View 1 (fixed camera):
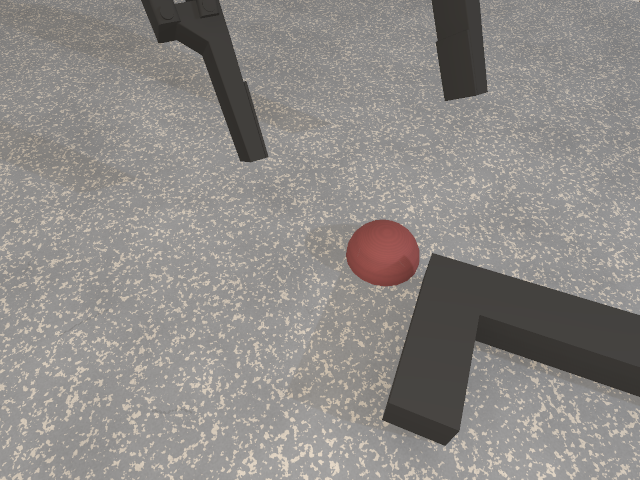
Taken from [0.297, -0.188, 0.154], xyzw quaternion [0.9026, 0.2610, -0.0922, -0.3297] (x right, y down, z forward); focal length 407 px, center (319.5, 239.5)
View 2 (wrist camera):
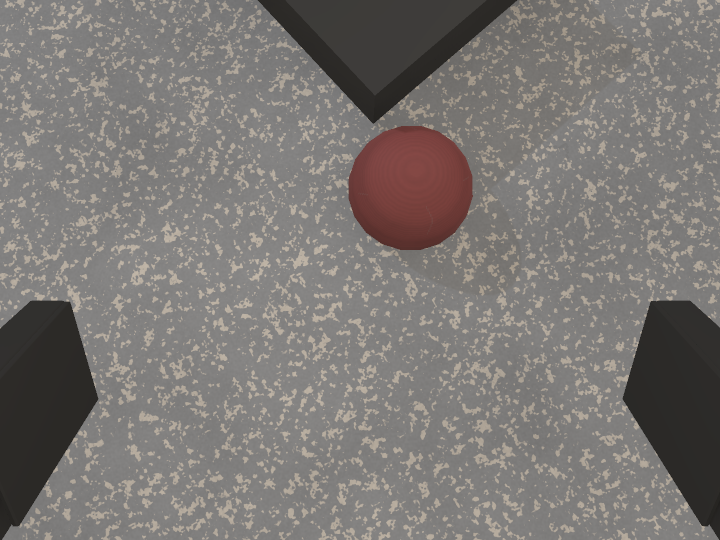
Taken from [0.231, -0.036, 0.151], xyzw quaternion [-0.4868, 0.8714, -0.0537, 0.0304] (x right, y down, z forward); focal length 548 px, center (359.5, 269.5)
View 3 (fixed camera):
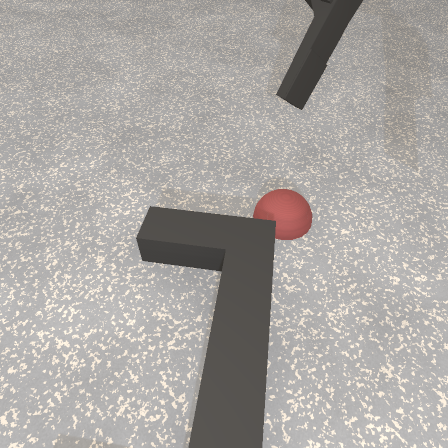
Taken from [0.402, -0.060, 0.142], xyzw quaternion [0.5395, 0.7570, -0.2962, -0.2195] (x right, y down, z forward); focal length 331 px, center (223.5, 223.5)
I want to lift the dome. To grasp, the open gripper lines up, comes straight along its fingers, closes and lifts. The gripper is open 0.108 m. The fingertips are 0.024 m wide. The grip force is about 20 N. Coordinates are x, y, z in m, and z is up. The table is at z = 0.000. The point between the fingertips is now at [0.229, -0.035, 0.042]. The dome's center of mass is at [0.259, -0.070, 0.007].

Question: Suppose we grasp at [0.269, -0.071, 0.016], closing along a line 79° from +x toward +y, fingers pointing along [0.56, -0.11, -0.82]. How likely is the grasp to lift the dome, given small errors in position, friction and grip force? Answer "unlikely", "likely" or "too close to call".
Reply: unlikely
